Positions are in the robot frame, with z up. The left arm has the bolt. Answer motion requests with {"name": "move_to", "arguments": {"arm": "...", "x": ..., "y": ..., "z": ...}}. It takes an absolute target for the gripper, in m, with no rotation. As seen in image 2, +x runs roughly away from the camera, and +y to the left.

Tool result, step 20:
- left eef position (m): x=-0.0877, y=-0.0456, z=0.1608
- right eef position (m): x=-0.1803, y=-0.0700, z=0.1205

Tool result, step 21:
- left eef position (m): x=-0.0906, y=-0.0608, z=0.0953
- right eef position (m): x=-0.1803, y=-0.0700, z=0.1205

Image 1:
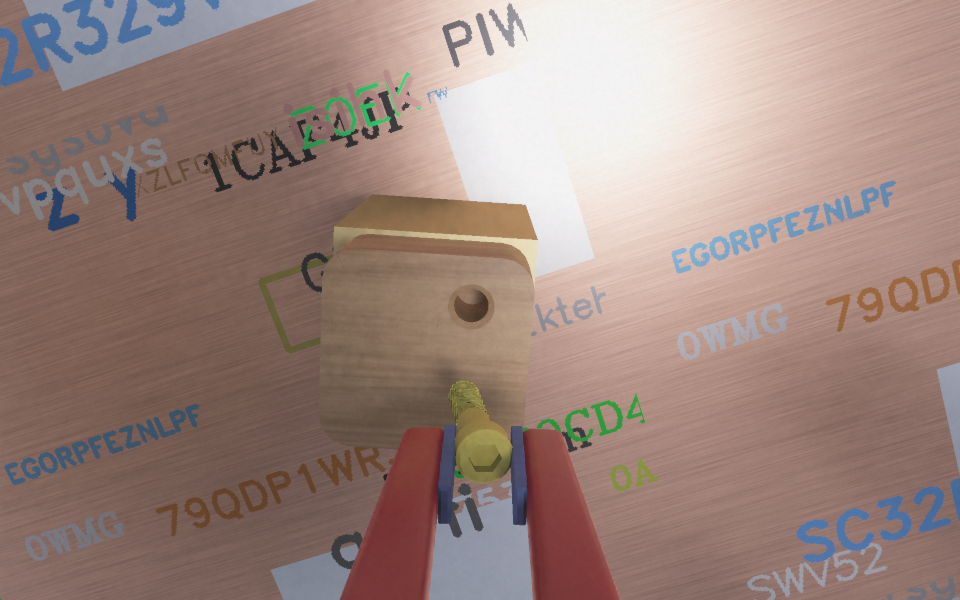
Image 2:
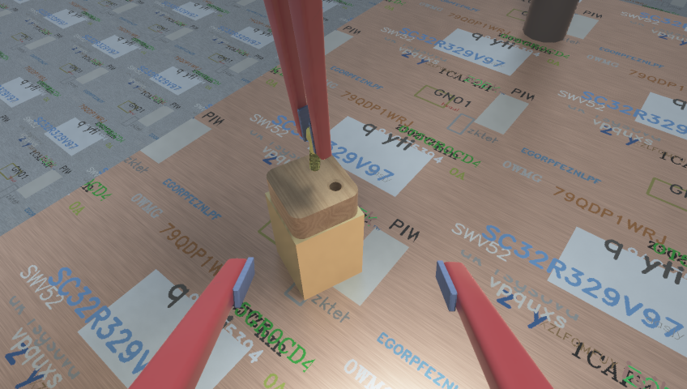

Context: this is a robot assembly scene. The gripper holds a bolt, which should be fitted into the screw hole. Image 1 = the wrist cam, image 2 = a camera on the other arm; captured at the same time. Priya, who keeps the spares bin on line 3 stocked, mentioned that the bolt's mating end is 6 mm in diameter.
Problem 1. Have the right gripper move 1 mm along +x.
{"name": "move_to", "arguments": {"arm": "right", "x": -0.1793, "y": -0.0700, "z": 0.1205}}
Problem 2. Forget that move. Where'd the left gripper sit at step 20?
x=-0.0877, y=-0.0456, z=0.1608
